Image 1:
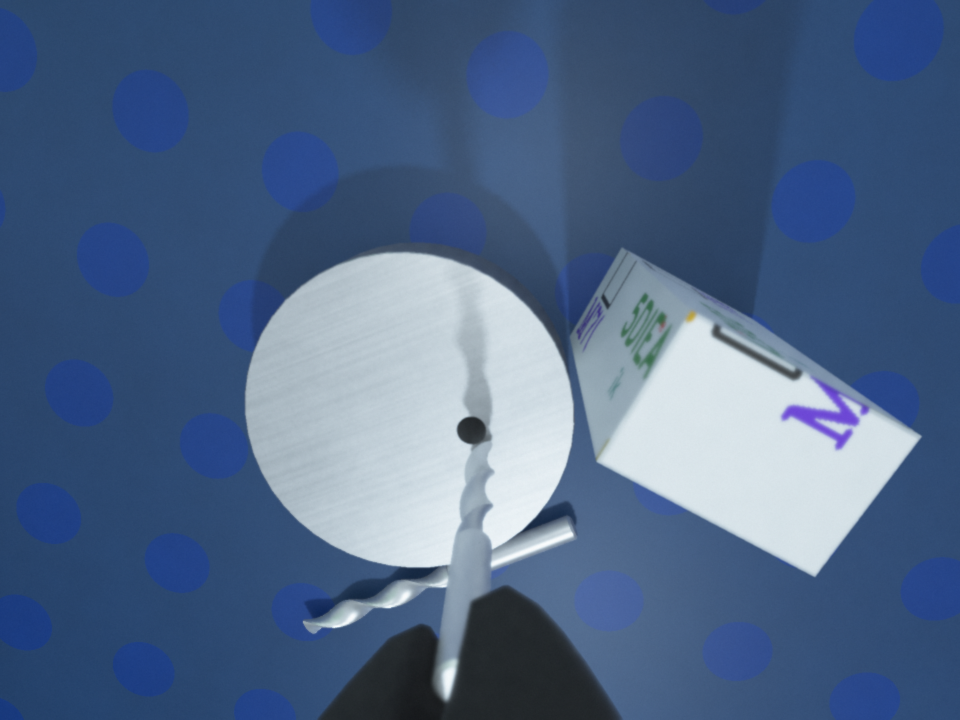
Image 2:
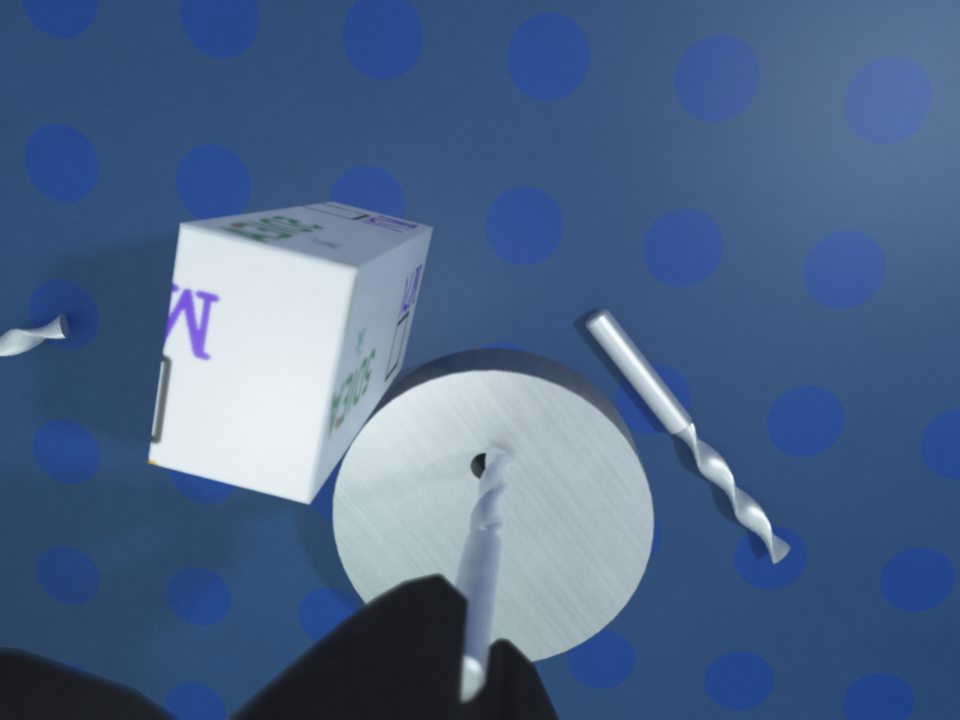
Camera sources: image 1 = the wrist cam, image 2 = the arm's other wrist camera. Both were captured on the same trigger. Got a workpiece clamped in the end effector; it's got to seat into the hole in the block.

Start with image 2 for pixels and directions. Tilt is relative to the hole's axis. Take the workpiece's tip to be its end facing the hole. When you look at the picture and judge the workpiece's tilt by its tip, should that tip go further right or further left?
The tip should go further left.
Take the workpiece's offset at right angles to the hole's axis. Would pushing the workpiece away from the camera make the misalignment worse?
No
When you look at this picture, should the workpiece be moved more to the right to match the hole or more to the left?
left
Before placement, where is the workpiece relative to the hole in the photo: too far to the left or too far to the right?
It's too far to the right.
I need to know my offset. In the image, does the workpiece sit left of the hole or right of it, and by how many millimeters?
Right of it, 4 mm
